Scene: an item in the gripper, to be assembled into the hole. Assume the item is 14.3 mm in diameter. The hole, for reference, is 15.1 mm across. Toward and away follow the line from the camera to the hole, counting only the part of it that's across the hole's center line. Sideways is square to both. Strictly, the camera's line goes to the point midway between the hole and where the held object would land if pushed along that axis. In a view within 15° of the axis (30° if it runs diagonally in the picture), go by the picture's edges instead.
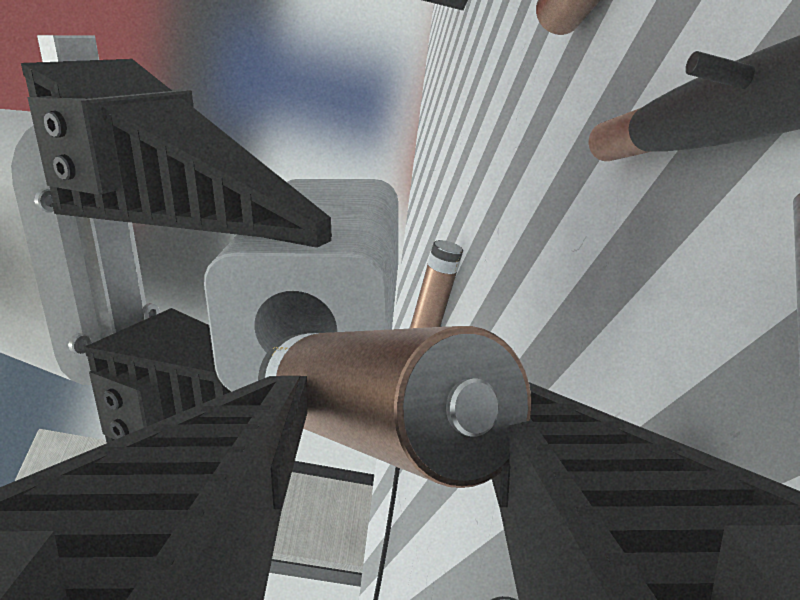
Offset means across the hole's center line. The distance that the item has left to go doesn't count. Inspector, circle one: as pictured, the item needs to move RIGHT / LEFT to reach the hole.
Left
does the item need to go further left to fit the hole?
yes
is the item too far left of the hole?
no
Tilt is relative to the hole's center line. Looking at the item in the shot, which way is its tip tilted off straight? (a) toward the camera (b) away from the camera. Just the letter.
b
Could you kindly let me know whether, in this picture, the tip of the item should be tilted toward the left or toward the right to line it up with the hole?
The tip should be tilted toward the right.
